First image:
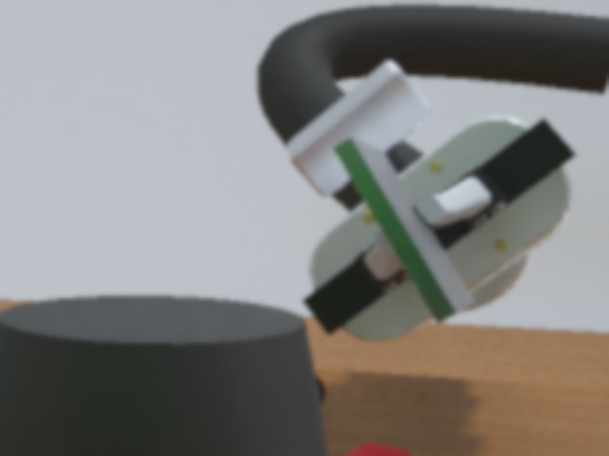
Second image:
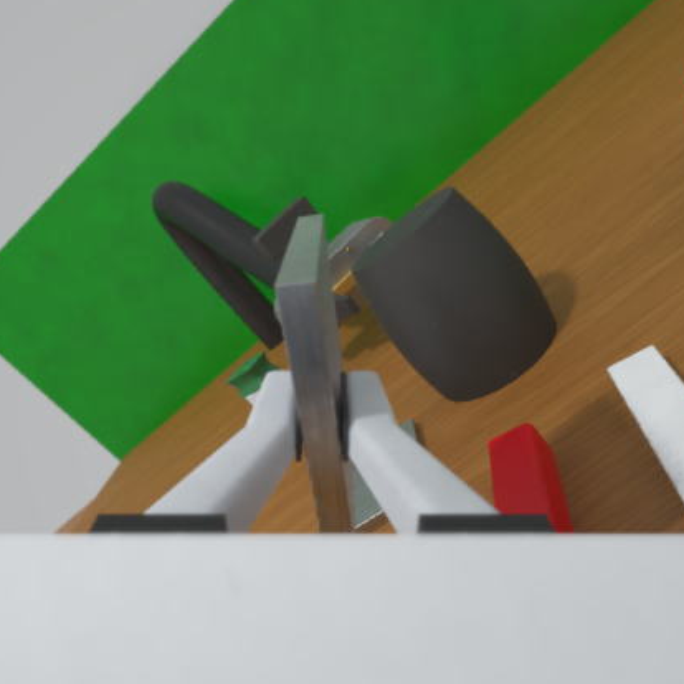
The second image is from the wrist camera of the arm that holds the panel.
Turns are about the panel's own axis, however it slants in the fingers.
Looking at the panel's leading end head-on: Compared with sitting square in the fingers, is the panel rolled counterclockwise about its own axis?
No
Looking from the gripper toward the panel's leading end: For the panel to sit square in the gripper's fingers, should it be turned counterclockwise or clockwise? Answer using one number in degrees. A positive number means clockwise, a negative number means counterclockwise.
7.8
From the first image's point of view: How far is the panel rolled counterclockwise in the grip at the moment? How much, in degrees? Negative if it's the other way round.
-7.8
